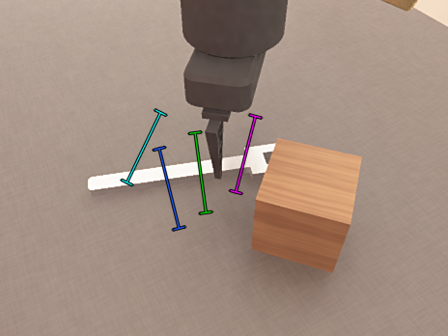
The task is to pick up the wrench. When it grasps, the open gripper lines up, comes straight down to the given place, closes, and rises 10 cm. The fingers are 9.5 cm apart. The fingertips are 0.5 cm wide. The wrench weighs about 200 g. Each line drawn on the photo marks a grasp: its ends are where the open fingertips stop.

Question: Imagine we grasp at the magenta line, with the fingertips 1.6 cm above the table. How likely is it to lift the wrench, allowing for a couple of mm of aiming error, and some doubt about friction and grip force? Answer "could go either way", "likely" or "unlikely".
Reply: unlikely
